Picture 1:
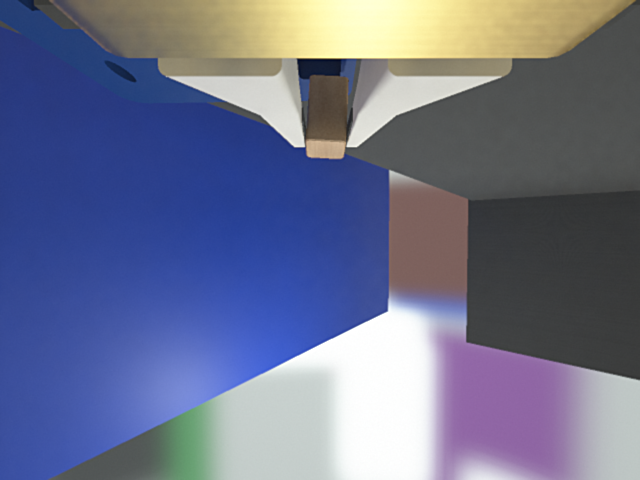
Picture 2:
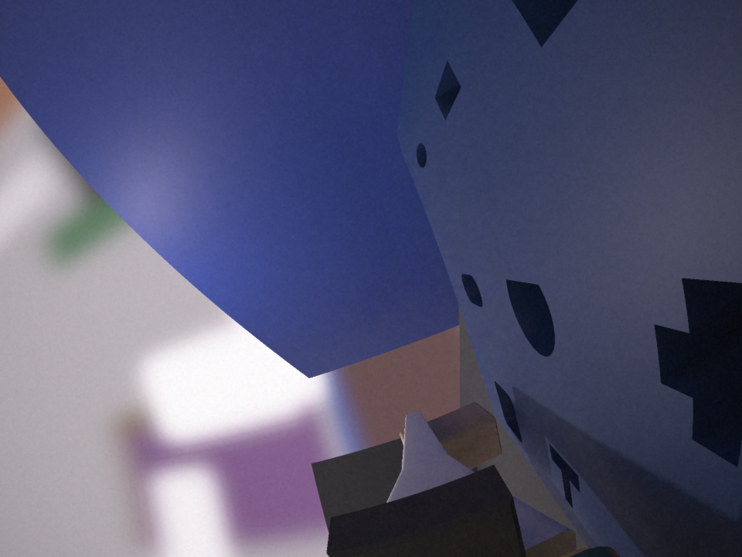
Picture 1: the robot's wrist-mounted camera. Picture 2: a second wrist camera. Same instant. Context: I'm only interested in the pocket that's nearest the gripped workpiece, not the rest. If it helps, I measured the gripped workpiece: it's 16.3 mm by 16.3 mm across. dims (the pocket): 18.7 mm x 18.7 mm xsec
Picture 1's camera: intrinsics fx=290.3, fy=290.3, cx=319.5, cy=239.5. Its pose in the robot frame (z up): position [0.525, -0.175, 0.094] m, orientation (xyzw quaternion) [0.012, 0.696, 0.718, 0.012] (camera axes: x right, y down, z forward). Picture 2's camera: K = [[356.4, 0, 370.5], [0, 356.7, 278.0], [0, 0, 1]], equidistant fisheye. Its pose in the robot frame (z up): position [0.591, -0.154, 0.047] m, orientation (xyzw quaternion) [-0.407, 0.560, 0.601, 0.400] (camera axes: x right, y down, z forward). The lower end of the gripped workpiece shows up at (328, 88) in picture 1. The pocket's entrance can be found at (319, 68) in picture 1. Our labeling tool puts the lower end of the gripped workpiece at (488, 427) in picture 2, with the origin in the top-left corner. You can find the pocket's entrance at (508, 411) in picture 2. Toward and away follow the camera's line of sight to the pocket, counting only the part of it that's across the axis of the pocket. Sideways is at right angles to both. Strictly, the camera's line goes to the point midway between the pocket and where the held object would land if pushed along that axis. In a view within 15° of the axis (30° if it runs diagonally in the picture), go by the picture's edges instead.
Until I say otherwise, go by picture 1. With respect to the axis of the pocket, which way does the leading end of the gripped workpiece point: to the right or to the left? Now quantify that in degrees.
3 degrees right

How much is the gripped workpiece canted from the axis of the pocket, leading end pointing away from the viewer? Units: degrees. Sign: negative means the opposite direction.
10

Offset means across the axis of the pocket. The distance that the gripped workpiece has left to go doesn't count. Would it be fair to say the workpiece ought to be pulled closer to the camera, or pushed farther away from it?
pulled

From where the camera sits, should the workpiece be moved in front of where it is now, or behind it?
in front
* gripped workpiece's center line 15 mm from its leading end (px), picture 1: (326, 120)
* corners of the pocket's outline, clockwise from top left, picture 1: (294, 55), (341, 54), (340, 79), (299, 79)
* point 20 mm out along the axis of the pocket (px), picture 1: (319, 115)
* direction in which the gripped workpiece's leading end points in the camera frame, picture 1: [0.06, -0.99, 0.15]
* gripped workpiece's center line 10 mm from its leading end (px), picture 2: (462, 439)
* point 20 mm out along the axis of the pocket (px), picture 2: (452, 433)
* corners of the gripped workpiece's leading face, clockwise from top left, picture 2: (475, 401), (495, 417), (502, 454), (483, 436)
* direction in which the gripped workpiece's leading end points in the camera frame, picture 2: [0.94, -0.30, 0.14]
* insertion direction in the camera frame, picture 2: [0.94, -0.35, -0.04]
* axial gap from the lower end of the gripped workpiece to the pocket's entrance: 7.6 mm
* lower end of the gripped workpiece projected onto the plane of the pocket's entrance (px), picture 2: (509, 418)
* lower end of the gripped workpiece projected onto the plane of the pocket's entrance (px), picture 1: (328, 70)

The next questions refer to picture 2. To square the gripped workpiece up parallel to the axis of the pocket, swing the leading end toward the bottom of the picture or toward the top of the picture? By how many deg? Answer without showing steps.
3 degrees down

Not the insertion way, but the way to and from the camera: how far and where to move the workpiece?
3.7 mm closer to the camera

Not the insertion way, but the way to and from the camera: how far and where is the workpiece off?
3.7 mm too far from the camera
